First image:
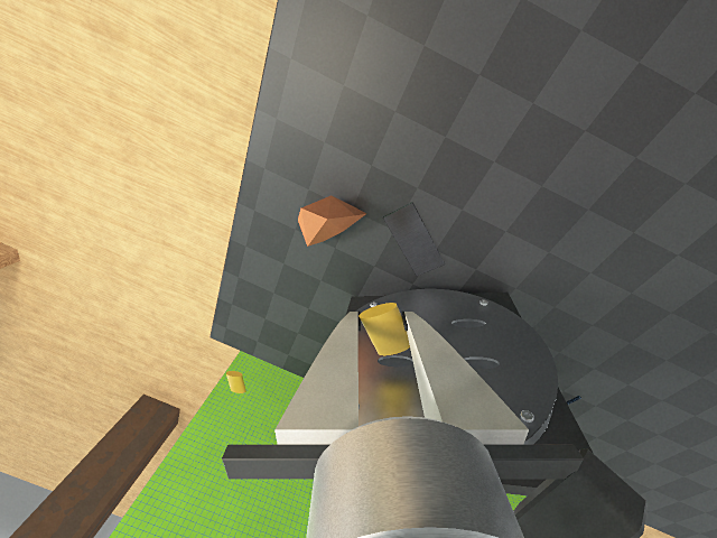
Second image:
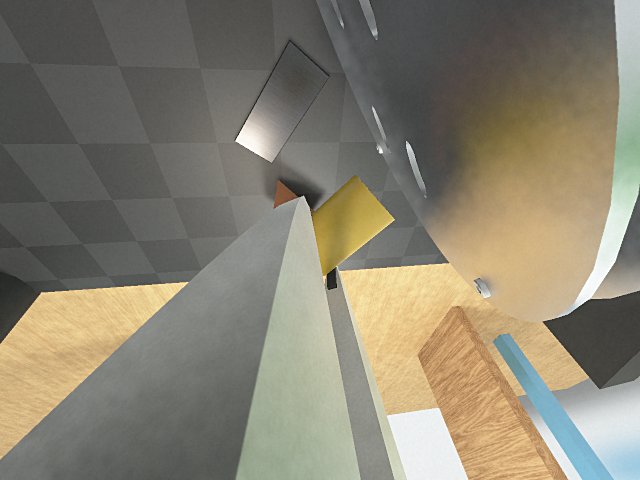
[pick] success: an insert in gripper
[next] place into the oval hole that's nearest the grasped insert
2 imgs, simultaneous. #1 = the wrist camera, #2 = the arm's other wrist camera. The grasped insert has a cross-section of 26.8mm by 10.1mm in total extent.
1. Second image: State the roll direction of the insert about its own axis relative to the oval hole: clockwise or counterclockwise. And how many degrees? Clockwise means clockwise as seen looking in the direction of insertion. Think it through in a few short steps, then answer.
Across its leading end, its midline runs from [356, 175] to [394, 218]
Matched to the oval hole, that would run from [357, 177] to [391, 215]
So it's rolled about 10° counterclockwise
Final answer: counterclockwise, 10 deg

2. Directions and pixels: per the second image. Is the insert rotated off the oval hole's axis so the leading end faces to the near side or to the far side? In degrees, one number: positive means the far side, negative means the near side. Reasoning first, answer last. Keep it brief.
If it were straight, the insert would be seen about 89° from end-on
It's seen about 91° from end-on
Its tail end leans 91 - 89 = 2° to the far side, so its leading end points to the near side
Final answer: -2

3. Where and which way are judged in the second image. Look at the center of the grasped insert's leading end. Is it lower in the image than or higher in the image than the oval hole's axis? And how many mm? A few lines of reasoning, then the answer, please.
Leading end at [376, 198], oval hole at [416, 171]
Gap along the axis ≈ 18.6 mm
Pushed straight in, it lands at [421, 174]
Its miss has a component of 5.0 px toward the bottom of the picture
Scale that way ≈ 2.58 px/mm
Offset = 5.0 / 2.58 = 1.9 mm
Final answer: lower, 1.9 mm

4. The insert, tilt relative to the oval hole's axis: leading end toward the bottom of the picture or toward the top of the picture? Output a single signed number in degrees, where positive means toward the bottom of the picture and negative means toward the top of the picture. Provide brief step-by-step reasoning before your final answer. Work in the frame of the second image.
Leading end at [376, 198]
30 mm back along its center line: [321, 245]
If it were straight, that would be at [311, 231]
The difference has a component of 16.6 px toward the bottom of the picture
At about 2.33 px/mm, that's 16.6 / 2.33 = 7.1 mm
Its tail end leans asin(7.1 / 30) = 14° that way, so its leading end points toward the top of the picture
Final answer: -14

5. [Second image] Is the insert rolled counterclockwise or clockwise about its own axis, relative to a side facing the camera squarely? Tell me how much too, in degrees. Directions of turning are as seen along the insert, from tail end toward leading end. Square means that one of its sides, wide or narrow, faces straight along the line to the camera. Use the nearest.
clockwise, 29 deg

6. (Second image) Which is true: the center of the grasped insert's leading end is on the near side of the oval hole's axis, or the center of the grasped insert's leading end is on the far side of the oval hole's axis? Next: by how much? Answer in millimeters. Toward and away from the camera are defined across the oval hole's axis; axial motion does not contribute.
near side, 5.2 mm
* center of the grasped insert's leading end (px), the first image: [395, 348]
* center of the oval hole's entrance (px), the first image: [395, 361]
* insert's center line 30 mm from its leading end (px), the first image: [382, 320]
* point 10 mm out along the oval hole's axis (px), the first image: [394, 351]
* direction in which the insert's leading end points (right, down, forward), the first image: [0.36, 0.78, 0.51]
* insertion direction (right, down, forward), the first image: [0.14, 0.87, 0.46]
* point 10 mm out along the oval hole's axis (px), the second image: [393, 183]
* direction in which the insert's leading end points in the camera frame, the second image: [0.73, -0.63, -0.28]
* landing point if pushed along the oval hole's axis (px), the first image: [397, 366]
